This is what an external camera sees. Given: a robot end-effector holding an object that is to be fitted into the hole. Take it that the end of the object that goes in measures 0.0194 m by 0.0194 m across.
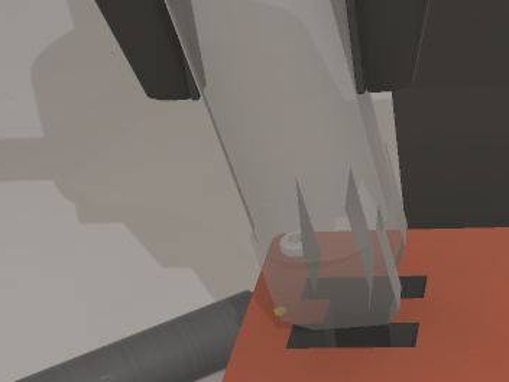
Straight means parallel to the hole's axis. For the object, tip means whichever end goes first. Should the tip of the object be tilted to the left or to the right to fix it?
The tip should be tilted to the left.

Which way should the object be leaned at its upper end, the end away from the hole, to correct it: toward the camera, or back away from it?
Back away from it
